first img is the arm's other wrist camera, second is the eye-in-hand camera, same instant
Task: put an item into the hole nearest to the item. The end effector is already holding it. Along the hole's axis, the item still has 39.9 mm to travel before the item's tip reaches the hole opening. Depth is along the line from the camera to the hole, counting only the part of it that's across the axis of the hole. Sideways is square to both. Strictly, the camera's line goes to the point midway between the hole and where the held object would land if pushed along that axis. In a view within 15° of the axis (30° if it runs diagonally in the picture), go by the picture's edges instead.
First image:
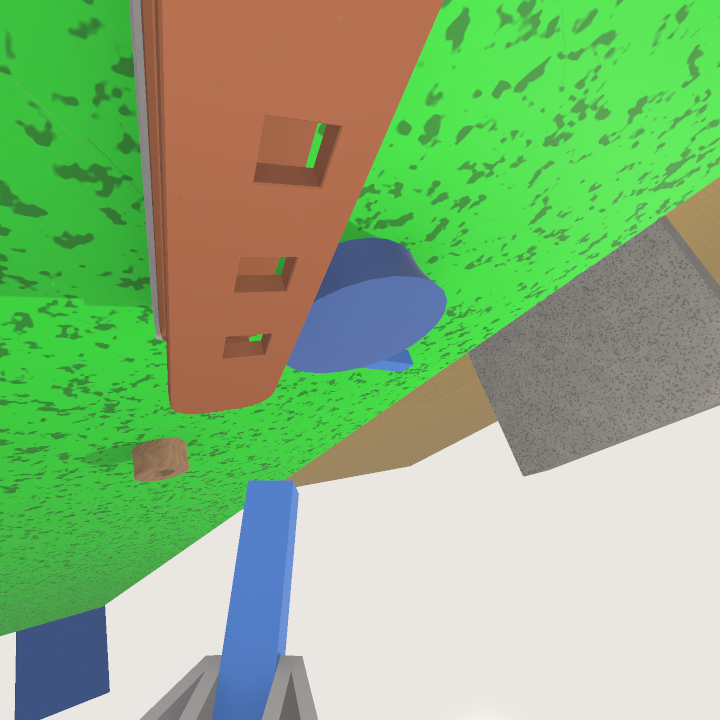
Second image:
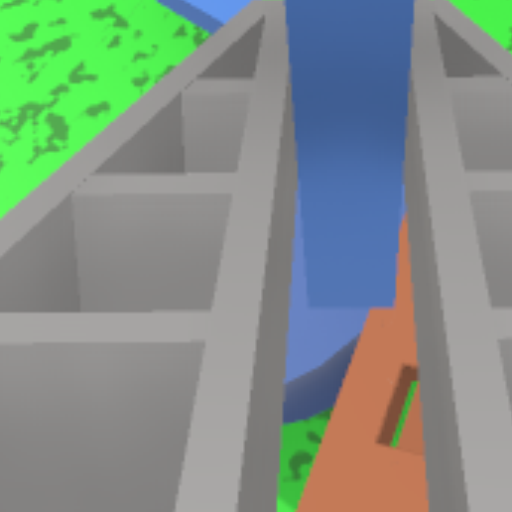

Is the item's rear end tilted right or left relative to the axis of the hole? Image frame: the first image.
Left
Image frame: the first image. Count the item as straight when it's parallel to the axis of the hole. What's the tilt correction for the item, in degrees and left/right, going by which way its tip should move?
18° left
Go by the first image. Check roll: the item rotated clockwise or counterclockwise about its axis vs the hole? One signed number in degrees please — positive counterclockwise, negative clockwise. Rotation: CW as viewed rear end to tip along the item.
+20
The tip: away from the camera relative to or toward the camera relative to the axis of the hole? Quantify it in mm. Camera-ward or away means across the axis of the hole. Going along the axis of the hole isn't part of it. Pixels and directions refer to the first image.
0.7 mm away
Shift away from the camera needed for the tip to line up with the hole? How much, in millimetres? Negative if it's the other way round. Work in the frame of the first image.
-0.7
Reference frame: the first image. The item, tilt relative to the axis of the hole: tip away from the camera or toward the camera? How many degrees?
7° away
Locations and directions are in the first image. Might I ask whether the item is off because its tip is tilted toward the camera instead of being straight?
No
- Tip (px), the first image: [274, 487]
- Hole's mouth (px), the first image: [246, 347]
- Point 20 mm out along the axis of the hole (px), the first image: [260, 412]
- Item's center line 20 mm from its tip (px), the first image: [264, 577]
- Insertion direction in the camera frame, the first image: [-0.29, -0.87, 0.40]
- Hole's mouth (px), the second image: [427, 411]
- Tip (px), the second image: [351, 267]
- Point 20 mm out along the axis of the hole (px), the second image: [389, 346]
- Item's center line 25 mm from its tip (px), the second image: [350, 179]
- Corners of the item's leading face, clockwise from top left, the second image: [309, 227], [392, 226], [394, 307], [308, 308]
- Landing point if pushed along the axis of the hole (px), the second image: [432, 406]
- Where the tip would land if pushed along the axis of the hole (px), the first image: [244, 348]
